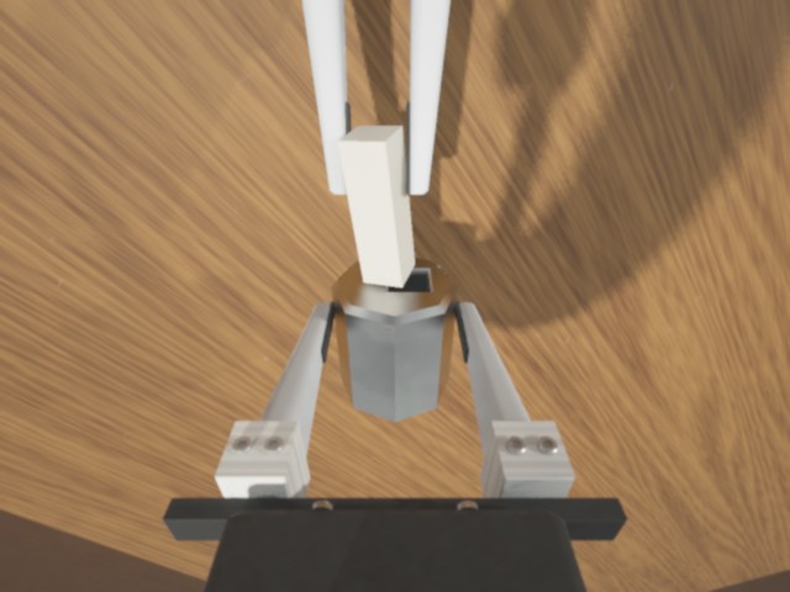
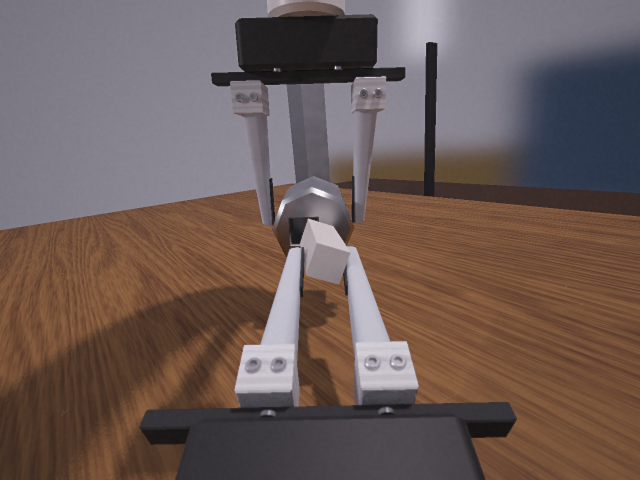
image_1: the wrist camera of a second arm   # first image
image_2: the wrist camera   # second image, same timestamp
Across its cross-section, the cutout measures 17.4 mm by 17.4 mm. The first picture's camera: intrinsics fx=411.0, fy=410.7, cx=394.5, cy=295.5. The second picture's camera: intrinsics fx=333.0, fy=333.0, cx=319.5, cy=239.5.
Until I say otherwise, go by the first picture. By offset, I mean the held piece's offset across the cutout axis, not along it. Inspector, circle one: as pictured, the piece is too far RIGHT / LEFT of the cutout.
Left
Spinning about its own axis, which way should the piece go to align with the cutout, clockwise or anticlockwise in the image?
It should go anticlockwise.
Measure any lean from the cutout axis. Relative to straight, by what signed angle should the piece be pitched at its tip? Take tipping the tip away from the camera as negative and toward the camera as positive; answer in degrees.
+3°
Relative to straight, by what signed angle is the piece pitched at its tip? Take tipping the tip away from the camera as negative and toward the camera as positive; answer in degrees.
-3°
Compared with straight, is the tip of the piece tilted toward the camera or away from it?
The tip is tilted 3° away from the camera.
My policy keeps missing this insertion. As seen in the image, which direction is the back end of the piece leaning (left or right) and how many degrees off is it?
Left, 6 degrees
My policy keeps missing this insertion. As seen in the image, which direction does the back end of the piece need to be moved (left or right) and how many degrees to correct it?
Right, 6 degrees
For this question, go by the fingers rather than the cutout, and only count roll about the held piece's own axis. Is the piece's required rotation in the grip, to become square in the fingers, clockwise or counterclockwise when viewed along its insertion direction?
Counterclockwise
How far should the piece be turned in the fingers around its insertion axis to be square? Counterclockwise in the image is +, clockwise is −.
20°
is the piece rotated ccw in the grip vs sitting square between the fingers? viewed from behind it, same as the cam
no
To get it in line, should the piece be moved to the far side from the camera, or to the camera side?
To the camera side, 1.6 mm.
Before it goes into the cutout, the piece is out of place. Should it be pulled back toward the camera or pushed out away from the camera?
Pulled back
